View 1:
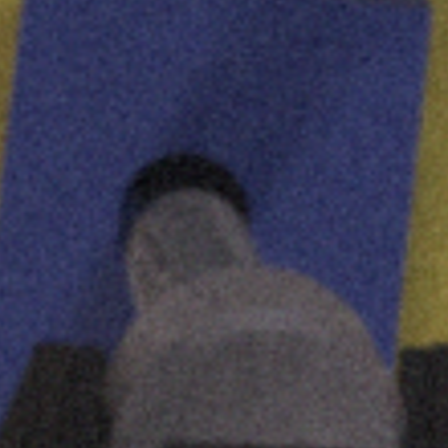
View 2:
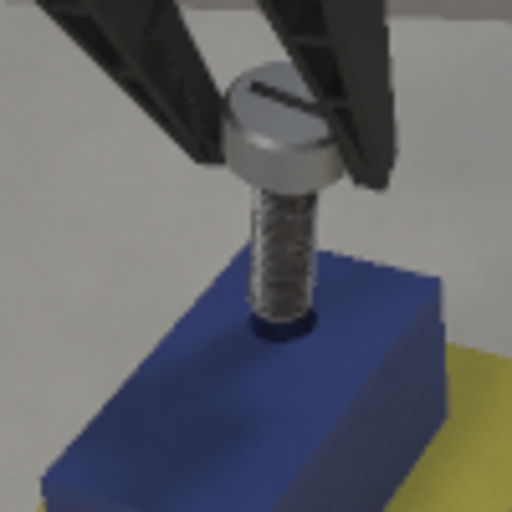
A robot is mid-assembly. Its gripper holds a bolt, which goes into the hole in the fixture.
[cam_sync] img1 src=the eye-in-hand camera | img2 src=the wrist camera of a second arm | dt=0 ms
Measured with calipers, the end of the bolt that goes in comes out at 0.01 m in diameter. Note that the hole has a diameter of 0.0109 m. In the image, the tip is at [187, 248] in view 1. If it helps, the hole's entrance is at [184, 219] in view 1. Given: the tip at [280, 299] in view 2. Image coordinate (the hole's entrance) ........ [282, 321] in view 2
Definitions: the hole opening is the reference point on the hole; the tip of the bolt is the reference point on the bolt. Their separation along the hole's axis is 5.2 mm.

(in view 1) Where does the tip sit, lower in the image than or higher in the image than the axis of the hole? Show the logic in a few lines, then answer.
Tip at [187, 248], hole at [184, 219]
Gap along the axis ≈ 5.2 mm
Pushed straight in, it lands at [191, 235]
Its miss has a component of 16.8 px toward the bottom of the picture
Scale that way ≈ 12.44 px/mm
Offset = 16.8 / 12.44 = 1.4 mm
Final answer: lower
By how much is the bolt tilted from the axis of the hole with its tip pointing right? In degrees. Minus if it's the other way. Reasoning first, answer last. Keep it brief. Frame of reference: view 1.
Tip at [187, 248]
30 mm back along its center line: [238, 395]
If it were straight, that would be at [158, 339]
The difference has a component of 80.3 px right
At about 15.0 px/mm, that's 80.3 / 15.0 = 5.4 mm
Its tail end leans asin(5.4 / 30) = 10° that way, so its tip points left
Final answer: -10
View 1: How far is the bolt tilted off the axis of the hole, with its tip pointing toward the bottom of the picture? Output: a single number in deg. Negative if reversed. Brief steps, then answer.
Tip at [187, 248]
30 mm back along its center line: [238, 395]
If it were straight, that would be at [158, 339]
The difference has a component of 58.8 px toward the bottom of the picture
At about 15.36 px/mm, that's 58.8 / 15.36 = 3.8 mm
Its tail end leans asin(3.8 / 30) = 7° that way, so its tip points toward the top of the picture
Final answer: -7
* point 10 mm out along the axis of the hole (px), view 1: [175, 243]
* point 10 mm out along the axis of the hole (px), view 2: [277, 269]
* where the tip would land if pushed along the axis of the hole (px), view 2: [283, 326]
